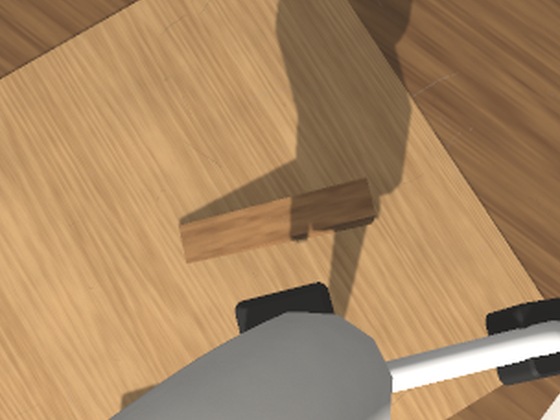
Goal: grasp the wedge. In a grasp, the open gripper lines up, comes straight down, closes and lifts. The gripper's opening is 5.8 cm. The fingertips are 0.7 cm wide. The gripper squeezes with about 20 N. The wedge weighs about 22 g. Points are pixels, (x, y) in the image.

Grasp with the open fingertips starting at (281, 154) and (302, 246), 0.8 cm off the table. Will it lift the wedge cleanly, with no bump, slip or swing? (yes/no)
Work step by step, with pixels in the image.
Way in: clear.
The fingers overlap it by 0.9 cm from their tips.
Width at the pads: 2.2 cm
Once gripped, the pads press on it head-on.
Weight: about 22 g
Center of mass: (299, 217), 0.2 cm horizontally from the middle of where it's gripped
The pads can hold that.
Answer: yes
